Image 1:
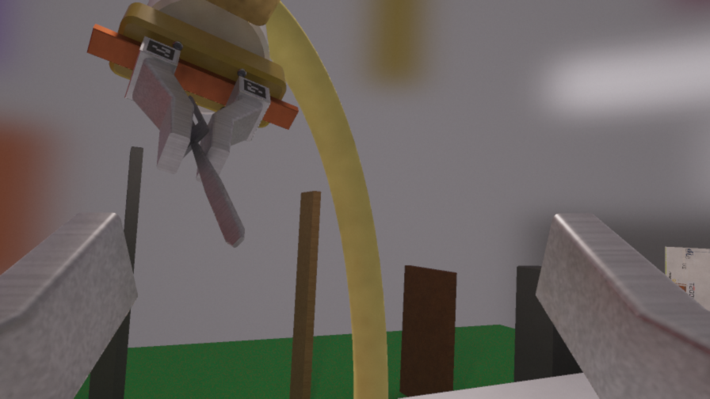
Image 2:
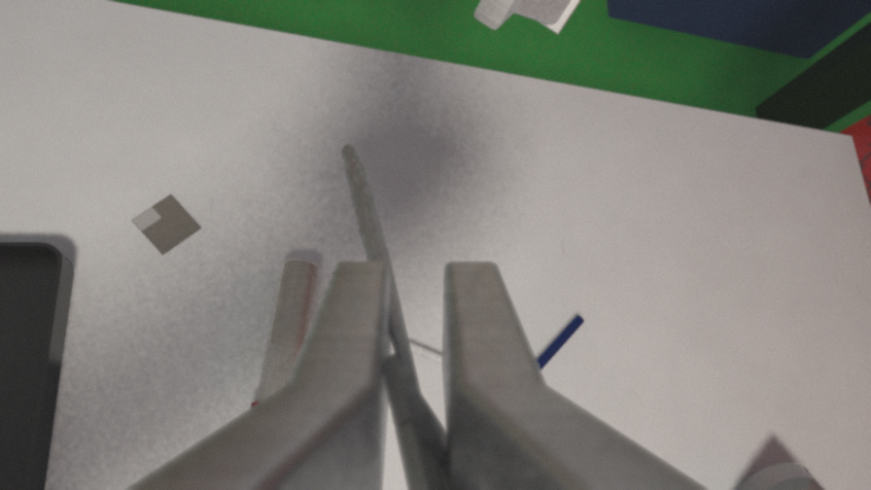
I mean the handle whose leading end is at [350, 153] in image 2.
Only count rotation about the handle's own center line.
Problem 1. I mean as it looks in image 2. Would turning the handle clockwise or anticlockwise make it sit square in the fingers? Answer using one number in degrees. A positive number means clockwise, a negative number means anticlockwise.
22

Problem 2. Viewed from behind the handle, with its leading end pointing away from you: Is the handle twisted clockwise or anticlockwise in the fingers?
anticlockwise

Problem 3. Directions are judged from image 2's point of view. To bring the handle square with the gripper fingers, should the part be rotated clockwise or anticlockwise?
clockwise

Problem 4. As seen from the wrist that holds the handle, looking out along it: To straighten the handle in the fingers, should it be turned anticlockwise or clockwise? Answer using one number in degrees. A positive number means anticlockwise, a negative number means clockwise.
-22
